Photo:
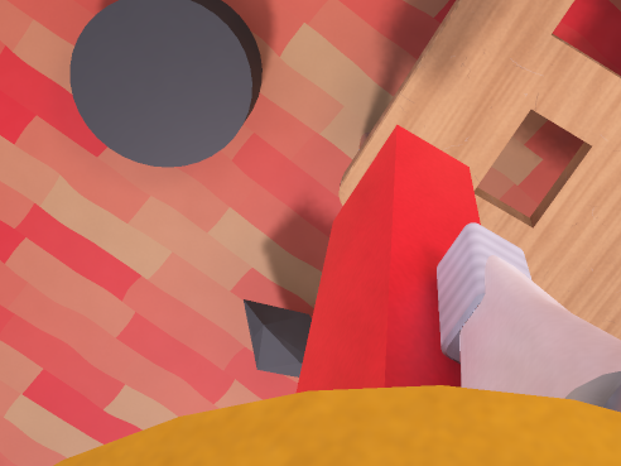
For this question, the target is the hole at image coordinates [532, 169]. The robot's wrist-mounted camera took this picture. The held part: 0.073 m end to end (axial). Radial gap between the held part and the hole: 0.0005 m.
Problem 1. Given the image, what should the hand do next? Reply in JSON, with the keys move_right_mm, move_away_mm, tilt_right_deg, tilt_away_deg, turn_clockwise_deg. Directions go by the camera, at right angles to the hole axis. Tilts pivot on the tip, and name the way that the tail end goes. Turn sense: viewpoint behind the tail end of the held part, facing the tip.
{"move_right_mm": 28.0, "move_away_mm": 13.3, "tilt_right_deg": 0, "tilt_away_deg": 0, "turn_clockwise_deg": 0}
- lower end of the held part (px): (400, 193)
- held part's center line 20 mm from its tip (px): (399, 249)
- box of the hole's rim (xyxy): [472, 109, 592, 228]
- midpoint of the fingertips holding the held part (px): (412, 354)
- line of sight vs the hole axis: 26°
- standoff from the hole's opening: 26.9 mm
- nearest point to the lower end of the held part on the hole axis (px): (556, 228)
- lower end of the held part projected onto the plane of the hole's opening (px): (402, 140)
